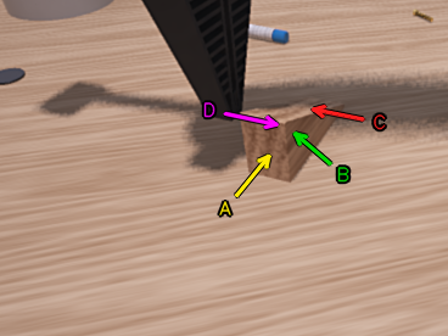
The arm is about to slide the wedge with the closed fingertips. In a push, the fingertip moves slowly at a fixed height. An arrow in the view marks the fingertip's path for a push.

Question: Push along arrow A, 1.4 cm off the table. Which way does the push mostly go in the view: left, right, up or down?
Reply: up

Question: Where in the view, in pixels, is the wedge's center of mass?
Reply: (290, 129)

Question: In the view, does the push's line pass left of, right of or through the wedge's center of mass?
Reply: Through it

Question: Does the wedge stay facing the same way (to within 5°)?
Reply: Yes.
